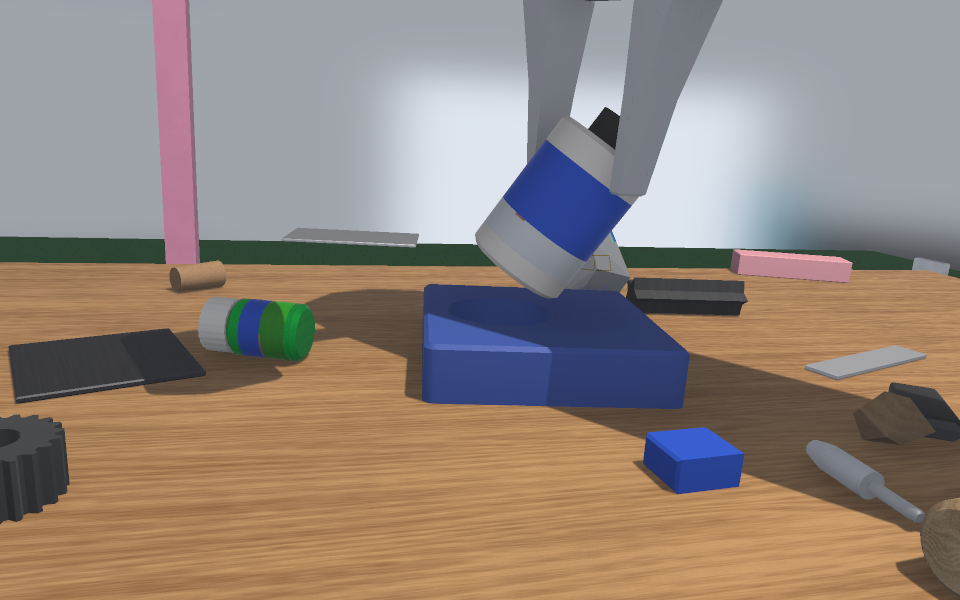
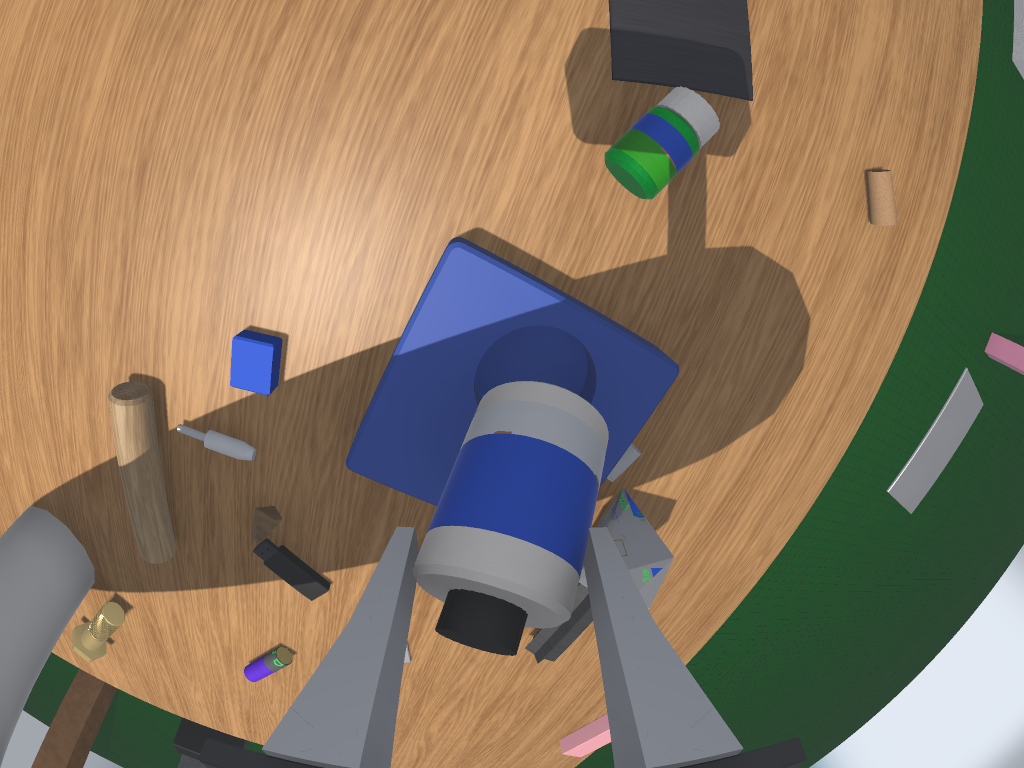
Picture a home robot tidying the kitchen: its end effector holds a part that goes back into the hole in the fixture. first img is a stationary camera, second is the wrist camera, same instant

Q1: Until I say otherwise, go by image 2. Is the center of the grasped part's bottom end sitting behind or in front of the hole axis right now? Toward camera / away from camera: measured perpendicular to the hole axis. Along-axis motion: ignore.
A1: Behind

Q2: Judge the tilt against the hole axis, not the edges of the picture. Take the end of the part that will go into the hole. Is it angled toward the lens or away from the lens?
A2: Toward the lens

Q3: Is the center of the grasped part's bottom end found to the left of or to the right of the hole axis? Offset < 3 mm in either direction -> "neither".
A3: neither

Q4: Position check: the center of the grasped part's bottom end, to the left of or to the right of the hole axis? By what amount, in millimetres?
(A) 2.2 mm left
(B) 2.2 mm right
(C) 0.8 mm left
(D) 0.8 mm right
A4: A

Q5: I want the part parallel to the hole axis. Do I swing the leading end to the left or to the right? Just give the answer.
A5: Left

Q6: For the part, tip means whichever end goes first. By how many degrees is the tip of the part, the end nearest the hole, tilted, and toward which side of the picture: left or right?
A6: 28.1° to the right
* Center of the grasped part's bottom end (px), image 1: (514,268)
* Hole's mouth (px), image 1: (500,310)
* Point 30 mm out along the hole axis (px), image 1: (504,245)
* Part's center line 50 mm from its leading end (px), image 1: (584,178)
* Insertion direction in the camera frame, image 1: [-0.06, 0.97, 0.24]
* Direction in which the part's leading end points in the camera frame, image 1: [-0.59, 0.76, 0.25]
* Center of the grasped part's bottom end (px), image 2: (543,423)
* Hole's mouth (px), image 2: (536,385)
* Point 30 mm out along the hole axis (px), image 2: (549,421)
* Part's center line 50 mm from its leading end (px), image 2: (504,553)
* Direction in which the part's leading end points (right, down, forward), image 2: [0.27, -0.73, 0.63]
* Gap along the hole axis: 19.5 mm
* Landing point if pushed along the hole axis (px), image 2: (535,399)
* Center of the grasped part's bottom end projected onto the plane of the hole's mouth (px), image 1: (511,309)

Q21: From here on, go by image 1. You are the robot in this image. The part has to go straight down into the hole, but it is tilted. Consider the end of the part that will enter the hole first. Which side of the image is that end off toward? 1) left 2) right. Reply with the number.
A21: 1

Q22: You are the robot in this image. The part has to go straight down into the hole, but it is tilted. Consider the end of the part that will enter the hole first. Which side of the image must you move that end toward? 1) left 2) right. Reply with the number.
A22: 2
